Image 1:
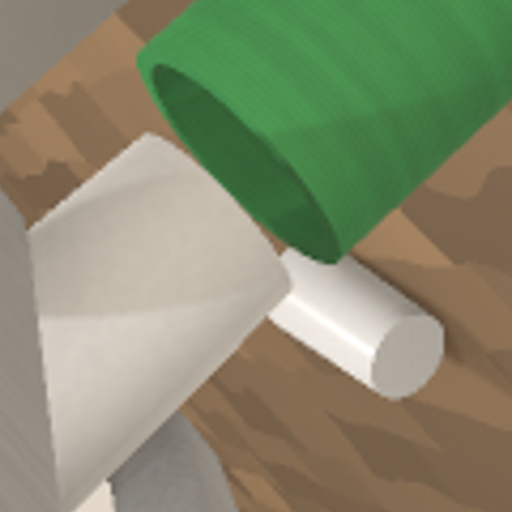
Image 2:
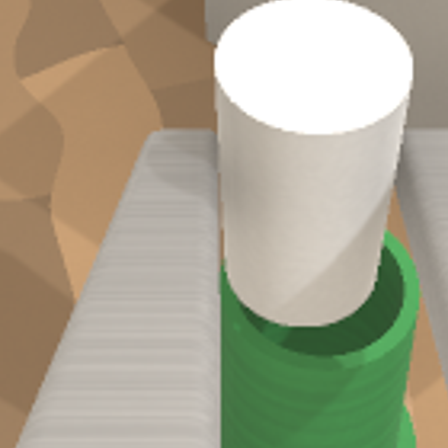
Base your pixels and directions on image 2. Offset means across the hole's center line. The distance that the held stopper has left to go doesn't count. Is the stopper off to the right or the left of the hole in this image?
The left

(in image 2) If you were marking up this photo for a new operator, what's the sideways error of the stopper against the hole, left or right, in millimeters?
Left, 2 mm
